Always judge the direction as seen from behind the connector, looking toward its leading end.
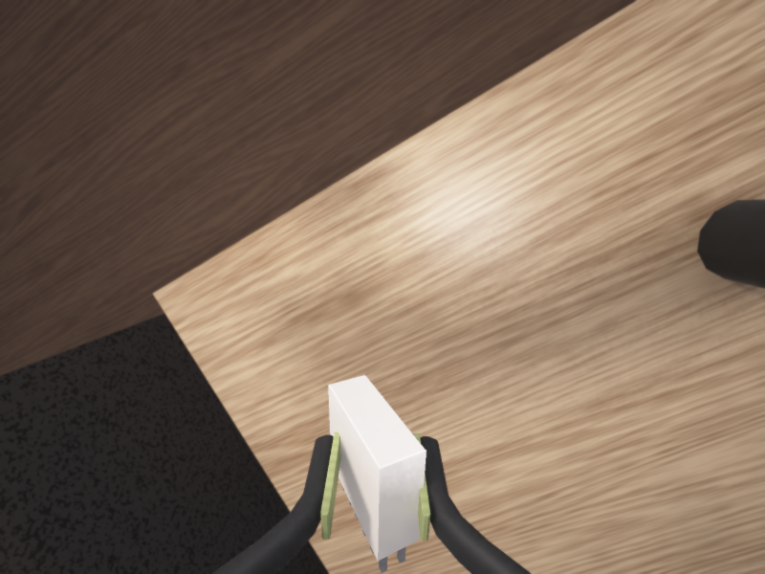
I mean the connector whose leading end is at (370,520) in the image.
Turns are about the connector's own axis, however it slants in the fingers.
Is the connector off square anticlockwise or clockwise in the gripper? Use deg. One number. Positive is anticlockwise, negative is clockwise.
27
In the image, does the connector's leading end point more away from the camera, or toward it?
away
